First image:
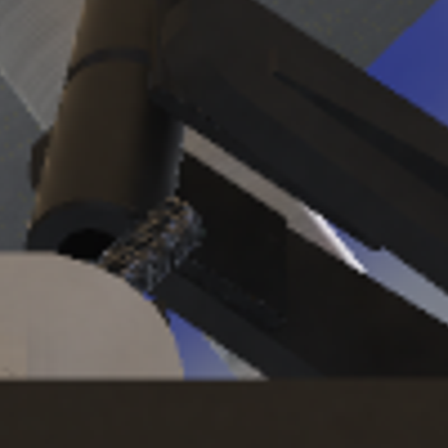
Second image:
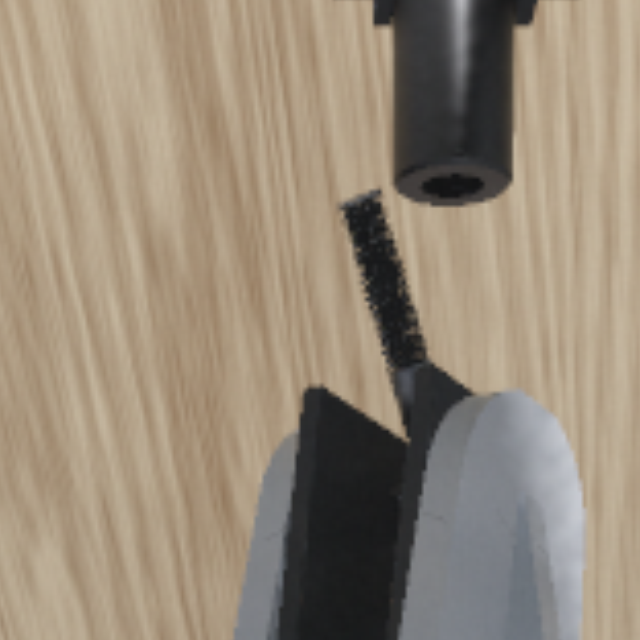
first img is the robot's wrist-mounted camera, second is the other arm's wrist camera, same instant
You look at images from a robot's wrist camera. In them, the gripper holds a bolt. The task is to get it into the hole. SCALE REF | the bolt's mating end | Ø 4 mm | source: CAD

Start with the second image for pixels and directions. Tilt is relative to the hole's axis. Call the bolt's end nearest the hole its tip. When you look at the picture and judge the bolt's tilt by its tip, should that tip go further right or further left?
The tip should go further right.
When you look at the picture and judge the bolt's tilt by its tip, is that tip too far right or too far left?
The tip is too far left.
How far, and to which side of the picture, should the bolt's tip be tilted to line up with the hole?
18° to the right
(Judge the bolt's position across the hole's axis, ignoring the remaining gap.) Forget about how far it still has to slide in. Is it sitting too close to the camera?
Yes
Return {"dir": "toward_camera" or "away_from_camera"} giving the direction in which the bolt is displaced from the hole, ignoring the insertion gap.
{"dir": "toward_camera"}
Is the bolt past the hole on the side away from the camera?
No
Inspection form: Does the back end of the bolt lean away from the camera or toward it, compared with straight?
The back end leans 24° away from the camera.
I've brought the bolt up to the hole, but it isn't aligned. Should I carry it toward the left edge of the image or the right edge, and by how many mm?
The right edge, 8 mm
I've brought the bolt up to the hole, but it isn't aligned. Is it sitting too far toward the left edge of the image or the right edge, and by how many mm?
The left edge, 8 mm
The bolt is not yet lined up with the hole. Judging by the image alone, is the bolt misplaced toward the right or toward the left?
Toward the left
